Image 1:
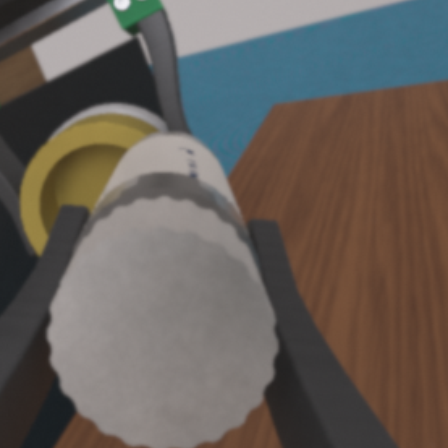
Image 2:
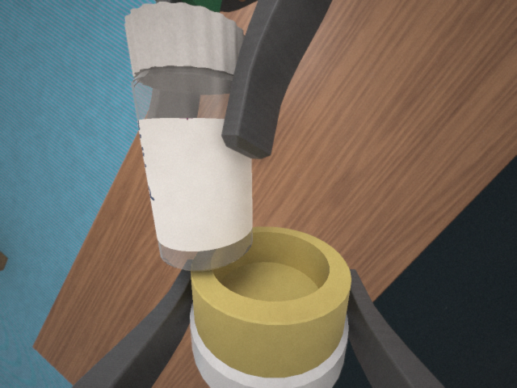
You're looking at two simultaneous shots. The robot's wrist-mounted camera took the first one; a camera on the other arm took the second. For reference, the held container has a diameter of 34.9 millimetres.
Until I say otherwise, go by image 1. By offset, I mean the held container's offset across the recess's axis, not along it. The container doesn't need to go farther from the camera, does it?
Yes, it does.
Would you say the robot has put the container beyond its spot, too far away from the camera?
No
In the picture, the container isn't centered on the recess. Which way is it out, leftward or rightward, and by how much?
Rightward, 18.9 mm
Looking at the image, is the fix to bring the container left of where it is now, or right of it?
The fix is to bring it left.
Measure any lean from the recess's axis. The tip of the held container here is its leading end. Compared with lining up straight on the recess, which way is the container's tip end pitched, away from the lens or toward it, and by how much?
Away from the lens, 2.4°
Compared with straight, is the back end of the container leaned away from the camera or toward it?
Toward the camera
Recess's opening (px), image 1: (103, 207)
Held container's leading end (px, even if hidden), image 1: (169, 183)
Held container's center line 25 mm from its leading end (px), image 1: (167, 215)
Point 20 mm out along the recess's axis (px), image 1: (90, 238)
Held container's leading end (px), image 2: (209, 245)
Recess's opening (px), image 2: (269, 256)
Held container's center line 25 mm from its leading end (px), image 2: (203, 184)
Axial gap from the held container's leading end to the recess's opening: 2.5 mm
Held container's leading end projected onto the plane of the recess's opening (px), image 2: (209, 251)
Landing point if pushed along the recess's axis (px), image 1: (169, 180)
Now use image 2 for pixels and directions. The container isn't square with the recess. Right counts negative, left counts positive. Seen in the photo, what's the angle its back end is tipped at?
1.5°
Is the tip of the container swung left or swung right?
It's swung right.
